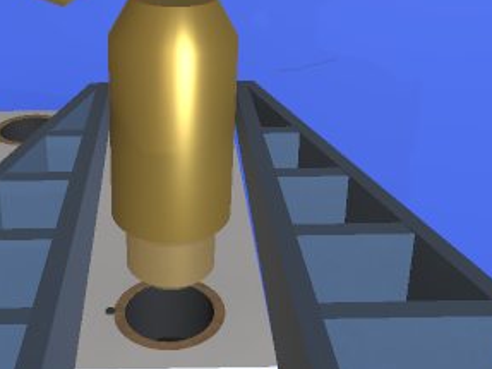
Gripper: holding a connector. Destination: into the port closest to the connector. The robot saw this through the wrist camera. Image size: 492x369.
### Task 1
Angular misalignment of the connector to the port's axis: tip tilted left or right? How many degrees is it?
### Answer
left, 1°

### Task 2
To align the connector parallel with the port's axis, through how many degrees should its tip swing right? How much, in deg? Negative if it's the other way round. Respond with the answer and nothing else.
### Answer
1

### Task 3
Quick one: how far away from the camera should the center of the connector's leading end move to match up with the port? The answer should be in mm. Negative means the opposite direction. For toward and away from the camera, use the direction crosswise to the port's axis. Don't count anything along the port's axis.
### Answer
-4
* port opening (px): (169,310)
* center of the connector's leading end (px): (170,271)
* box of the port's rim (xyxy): [124, 283, 214, 342]
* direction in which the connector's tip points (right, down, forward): [-0.01, 0.93, 0.37]
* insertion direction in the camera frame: [0.01, 0.93, 0.38]
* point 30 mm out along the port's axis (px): (167,176)
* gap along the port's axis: 7 mm
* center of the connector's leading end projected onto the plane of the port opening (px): (170,298)
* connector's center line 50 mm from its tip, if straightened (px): (166,29)
